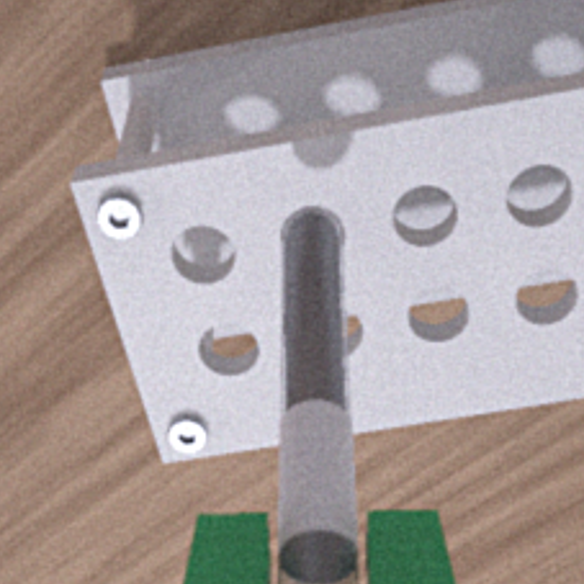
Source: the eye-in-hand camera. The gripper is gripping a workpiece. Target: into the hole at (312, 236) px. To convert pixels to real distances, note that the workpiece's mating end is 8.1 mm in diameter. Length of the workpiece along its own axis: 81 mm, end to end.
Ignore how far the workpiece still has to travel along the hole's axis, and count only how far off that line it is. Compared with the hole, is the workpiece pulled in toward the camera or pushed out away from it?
Pulled in
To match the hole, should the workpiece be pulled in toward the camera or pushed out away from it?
Pushed out
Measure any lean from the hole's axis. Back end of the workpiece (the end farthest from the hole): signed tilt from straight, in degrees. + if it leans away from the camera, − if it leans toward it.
5°
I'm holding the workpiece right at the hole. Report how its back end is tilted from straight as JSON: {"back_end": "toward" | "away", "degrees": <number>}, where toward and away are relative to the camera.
{"back_end": "away", "degrees": 5}
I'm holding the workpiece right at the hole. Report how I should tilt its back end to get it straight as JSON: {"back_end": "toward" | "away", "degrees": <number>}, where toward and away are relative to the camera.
{"back_end": "toward", "degrees": 5}
